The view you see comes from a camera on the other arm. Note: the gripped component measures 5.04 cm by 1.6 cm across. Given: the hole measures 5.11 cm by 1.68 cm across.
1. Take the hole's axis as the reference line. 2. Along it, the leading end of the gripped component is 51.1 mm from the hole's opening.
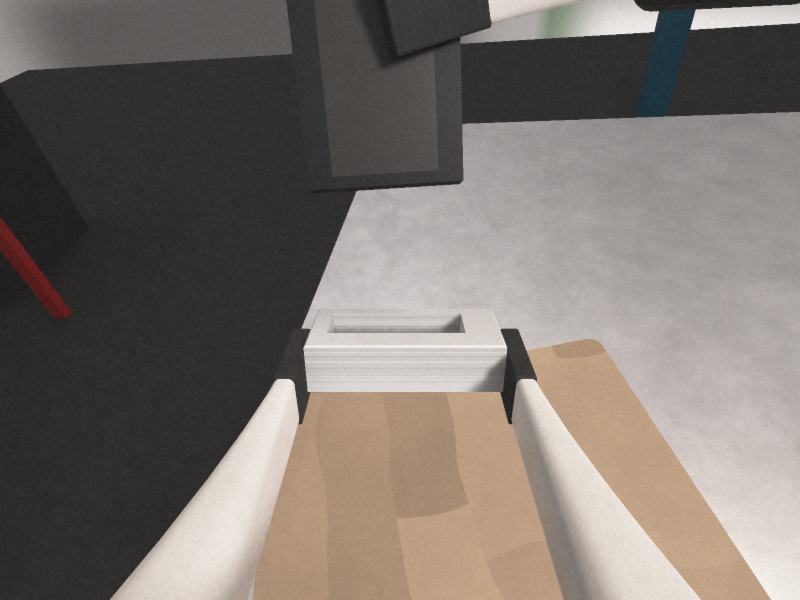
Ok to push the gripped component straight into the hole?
Not yet. Swing the gripped component's tail end 3° right and 6° closer to the camera, pivoting on its leading end. Move the gripped component 2.9 mm right and 1.5 mm closer to the camera. Then slide it straight in.
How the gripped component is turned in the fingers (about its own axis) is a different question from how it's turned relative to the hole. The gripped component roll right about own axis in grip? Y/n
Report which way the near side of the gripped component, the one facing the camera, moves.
No
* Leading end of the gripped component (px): (386, 187)
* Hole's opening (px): (396, 322)
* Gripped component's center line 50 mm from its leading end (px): (375, 21)
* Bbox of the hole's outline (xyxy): [326, 313, 465, 332]
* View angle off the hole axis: 64°
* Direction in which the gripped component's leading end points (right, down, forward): [0.06, 0.95, 0.32]
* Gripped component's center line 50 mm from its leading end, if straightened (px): (384, 18)
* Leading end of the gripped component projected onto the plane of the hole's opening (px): (389, 321)
